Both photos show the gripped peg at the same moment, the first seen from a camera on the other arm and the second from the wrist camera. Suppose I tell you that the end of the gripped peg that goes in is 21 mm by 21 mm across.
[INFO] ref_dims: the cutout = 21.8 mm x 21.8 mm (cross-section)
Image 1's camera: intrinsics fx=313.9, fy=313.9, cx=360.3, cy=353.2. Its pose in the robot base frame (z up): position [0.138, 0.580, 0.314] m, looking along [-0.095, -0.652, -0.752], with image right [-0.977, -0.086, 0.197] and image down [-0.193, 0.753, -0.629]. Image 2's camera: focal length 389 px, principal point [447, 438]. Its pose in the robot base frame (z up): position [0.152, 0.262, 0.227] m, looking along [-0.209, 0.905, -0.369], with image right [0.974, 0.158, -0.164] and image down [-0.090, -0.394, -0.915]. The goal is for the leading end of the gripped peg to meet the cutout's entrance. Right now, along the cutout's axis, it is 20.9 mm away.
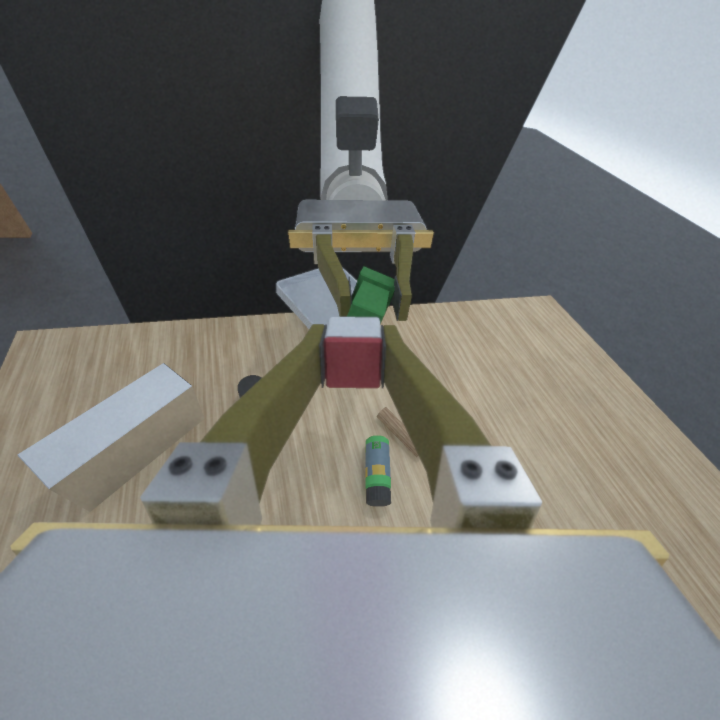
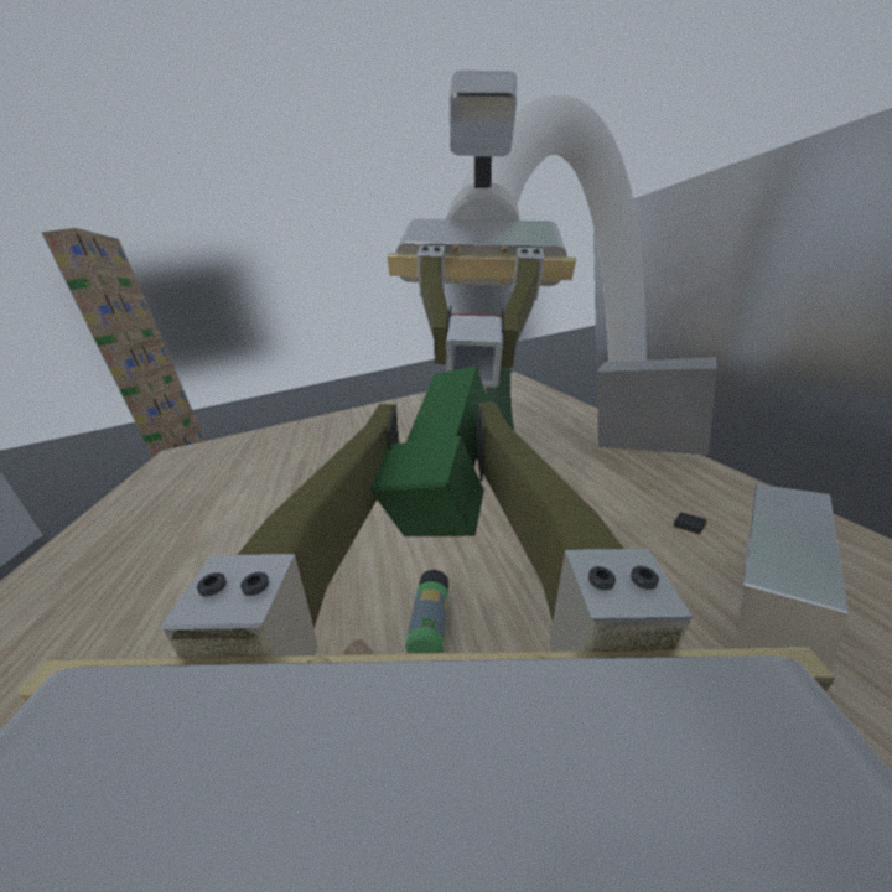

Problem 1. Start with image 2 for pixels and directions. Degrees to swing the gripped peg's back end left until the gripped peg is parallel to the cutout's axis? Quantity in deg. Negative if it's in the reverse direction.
-7.6

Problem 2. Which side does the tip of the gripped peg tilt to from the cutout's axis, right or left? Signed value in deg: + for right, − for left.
7.6

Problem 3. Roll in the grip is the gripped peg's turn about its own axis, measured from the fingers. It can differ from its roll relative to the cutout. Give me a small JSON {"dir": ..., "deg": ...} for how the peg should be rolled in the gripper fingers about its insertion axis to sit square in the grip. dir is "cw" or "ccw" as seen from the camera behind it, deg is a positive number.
{"dir": "cw", "deg": 20.0}

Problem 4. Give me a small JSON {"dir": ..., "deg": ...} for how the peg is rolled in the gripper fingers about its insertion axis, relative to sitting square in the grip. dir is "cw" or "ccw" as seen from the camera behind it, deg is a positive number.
{"dir": "ccw", "deg": 20.0}

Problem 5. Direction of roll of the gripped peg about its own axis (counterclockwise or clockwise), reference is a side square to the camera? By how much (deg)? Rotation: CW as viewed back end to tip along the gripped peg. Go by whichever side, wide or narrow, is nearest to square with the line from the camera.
32.9° counterclockwise

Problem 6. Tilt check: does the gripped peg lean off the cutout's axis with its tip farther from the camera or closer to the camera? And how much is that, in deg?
0.1° farther

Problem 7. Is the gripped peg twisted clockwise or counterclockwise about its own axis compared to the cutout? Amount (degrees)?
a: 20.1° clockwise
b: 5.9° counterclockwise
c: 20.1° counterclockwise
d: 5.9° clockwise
c

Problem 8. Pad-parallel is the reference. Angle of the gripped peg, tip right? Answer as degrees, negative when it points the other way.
13.2

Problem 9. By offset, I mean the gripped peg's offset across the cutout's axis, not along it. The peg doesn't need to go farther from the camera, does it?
Yes, it does.
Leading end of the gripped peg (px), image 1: [362, 323]
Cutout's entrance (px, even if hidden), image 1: [354, 340]
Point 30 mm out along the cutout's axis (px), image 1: [355, 320]
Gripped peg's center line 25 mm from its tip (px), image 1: [367, 309]
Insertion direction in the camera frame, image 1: [-0.01, 0.46, -0.89]
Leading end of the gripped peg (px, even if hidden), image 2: [462, 387]
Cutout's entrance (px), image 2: [473, 364]
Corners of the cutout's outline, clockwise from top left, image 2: [452, 345], [496, 347], [493, 382], [452, 381]
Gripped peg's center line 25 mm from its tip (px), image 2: [451, 421]
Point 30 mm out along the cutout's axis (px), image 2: [470, 402]
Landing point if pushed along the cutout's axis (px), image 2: [464, 361]
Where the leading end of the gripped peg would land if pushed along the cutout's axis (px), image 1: [362, 337]

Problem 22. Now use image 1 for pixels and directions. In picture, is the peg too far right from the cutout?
Yes

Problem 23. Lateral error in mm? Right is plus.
4.3 mm
